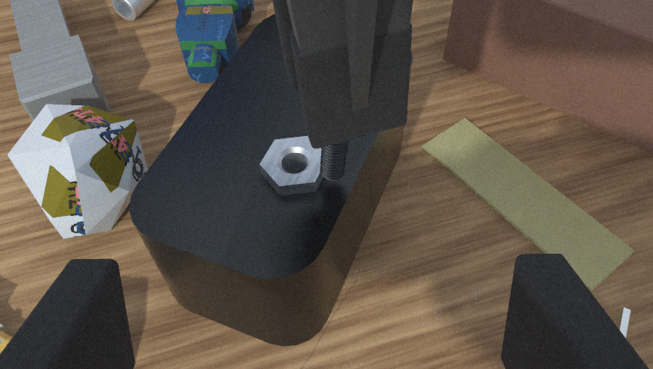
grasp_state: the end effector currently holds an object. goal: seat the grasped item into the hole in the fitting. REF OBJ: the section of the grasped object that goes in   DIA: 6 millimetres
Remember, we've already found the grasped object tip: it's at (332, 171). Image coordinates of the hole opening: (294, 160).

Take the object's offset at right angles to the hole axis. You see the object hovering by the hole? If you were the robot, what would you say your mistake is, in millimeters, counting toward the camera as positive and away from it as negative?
+5 mm
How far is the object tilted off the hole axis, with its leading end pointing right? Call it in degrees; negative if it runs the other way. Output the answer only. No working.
-5.0
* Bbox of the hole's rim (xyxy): [280, 149, 307, 170]
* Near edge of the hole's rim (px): (294, 170)
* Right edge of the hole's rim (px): (307, 159)
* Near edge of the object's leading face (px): (333, 181)
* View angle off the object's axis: 40.7°
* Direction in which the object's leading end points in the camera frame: [-0.06, 0.64, 0.77]
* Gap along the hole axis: 0 mm
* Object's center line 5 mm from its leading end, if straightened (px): (331, 158)
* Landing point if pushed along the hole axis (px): (332, 172)
